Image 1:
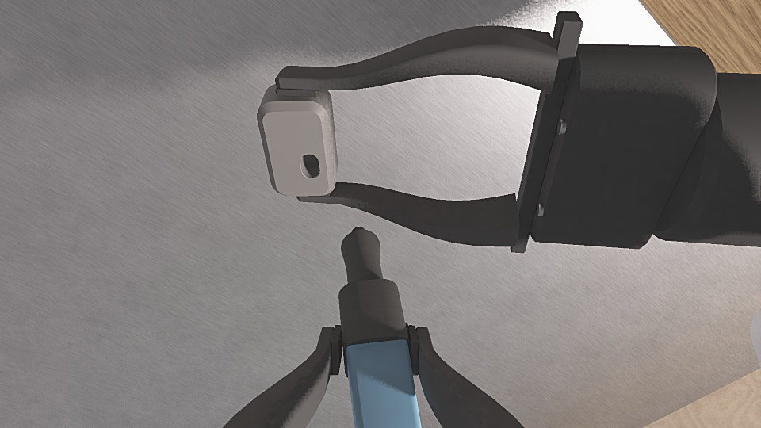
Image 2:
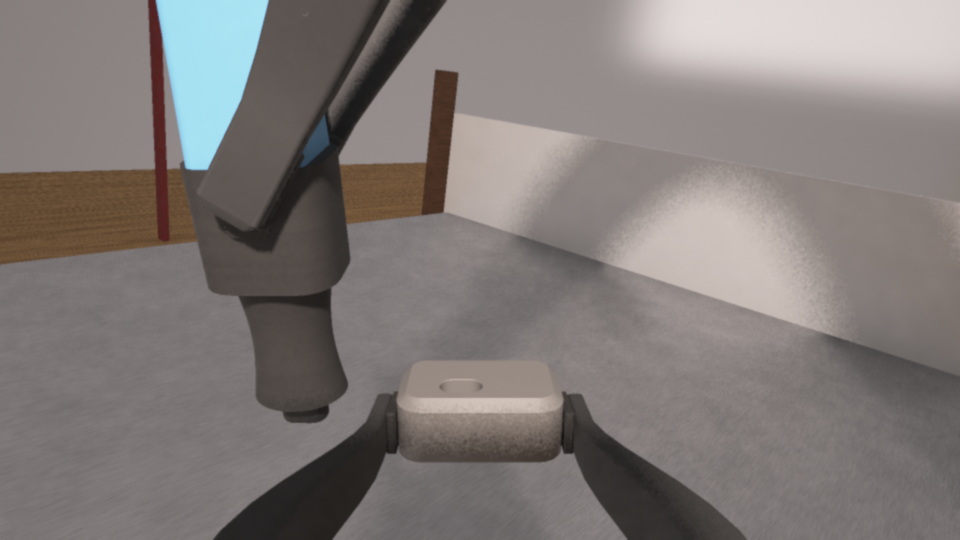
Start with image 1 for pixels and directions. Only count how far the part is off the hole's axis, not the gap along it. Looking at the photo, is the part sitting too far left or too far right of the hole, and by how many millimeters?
Too far right, 21.3 mm
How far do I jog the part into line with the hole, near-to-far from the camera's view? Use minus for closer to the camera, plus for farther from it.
-30.0 mm
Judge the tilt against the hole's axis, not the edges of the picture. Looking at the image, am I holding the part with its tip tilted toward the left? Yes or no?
Yes
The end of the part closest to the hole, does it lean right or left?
It leans left.
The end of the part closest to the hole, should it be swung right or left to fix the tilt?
It should be swung right.
